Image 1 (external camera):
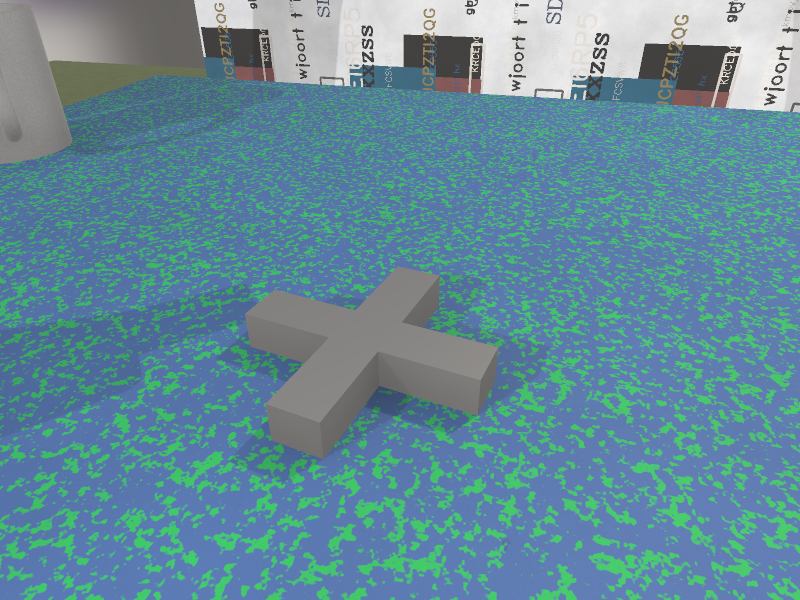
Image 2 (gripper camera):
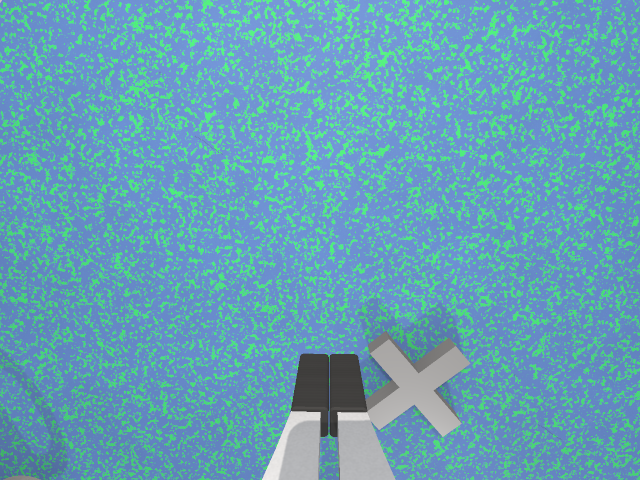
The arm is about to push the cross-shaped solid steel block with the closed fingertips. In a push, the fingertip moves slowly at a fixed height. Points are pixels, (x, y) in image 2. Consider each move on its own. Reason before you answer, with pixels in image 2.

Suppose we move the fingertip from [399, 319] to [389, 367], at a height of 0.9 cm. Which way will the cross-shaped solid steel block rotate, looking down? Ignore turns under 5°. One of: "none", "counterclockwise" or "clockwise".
Center of mass: [414, 383]
Looking along the push, its line passes 2.1 cm right of the center of mass.
Pushing on the right turns it counterclockwise.
Answer: counterclockwise

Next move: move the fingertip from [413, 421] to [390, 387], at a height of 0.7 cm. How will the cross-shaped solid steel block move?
Center of mass: [414, 383]
Looking along the push, its line passes 1.7 cm left of the center of mass.
Pushing on the left turns it clockwise.
Answer: It slides, and turns clockwise by about 25° (seen from above).
